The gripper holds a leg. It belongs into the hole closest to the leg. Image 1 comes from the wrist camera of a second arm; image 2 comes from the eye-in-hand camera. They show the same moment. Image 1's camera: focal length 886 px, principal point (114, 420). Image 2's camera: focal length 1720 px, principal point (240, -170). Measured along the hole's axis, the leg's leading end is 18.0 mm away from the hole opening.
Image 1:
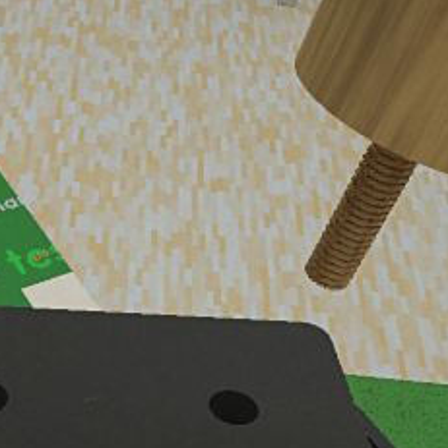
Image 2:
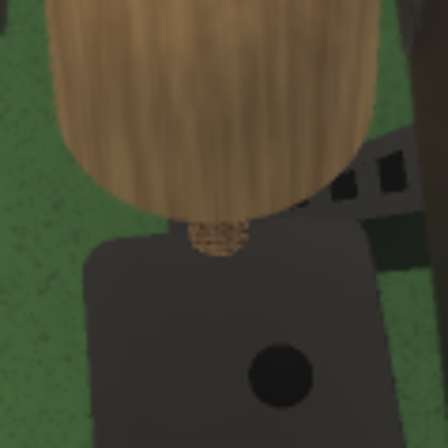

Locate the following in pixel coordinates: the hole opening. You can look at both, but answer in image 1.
(233, 407)
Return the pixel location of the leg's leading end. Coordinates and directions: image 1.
(325, 276)
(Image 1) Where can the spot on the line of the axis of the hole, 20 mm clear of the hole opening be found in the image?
(267, 284)
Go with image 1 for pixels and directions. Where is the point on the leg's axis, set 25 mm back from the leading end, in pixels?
(429, 89)
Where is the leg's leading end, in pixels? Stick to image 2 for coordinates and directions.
(218, 231)
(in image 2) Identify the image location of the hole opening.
(281, 375)
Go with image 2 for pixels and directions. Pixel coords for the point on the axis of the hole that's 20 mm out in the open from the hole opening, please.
(283, 303)
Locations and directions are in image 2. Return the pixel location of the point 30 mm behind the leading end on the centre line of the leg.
(213, 35)
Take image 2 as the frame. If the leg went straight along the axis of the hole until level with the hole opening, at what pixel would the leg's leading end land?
(221, 300)
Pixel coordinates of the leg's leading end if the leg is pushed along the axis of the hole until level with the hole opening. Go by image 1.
(290, 383)
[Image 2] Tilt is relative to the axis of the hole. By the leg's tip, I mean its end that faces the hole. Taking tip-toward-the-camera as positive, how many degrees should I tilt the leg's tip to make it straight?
-10 degrees
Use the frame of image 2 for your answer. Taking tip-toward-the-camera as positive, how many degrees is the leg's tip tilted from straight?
10 degrees
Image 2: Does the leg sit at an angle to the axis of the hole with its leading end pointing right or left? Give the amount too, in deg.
0°
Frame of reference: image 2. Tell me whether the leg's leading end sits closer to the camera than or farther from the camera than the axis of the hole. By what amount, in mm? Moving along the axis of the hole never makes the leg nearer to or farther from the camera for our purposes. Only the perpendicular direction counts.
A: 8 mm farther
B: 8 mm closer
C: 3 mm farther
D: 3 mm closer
A
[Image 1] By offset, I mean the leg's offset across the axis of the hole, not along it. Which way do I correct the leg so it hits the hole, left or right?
left
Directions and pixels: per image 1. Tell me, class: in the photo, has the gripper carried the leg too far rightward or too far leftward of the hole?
It has carried it too far rightward.
